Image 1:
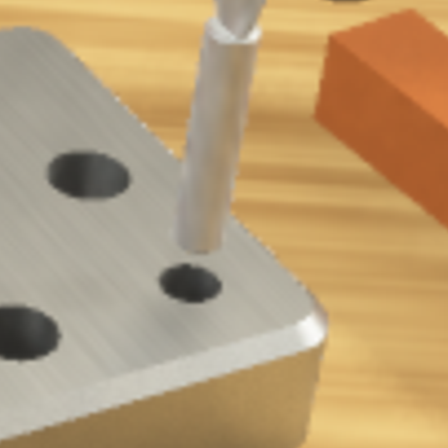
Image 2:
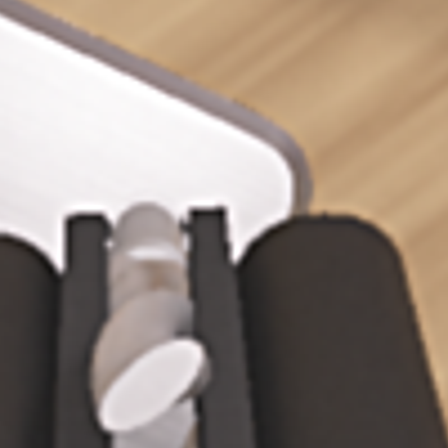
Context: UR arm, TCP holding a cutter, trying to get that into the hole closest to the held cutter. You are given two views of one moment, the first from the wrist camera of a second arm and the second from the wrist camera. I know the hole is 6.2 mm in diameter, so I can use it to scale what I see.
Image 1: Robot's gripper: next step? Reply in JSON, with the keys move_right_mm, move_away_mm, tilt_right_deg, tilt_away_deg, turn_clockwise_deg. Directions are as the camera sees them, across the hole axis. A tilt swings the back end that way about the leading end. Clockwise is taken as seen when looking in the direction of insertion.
{"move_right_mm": 0.0, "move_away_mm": -0.1, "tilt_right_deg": 0, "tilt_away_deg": 0, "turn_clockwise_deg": 0}
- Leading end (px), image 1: (197, 241)
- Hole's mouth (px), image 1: (189, 283)
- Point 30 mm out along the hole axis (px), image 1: (231, 32)
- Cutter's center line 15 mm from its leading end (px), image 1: (218, 116)
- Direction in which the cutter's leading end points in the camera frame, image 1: [-0.02, 0.77, 0.64]
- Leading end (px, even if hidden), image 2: (146, 235)
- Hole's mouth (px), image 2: (146, 229)
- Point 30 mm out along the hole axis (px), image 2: (148, 284)
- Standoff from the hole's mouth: 5.2 mm
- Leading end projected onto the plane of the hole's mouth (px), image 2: (146, 227)
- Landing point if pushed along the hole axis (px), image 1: (190, 282)
